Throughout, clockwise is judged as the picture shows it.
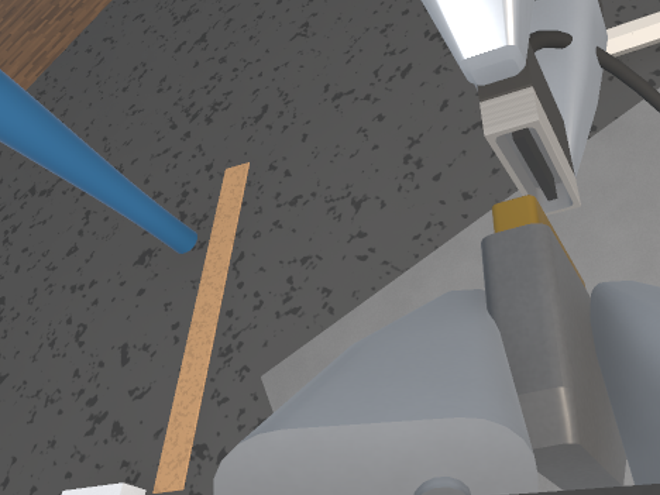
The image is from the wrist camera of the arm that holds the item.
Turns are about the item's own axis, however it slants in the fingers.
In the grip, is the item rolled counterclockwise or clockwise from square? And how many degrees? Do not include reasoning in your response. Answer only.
counterclockwise, 22.2°
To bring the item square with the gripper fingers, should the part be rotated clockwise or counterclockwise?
clockwise
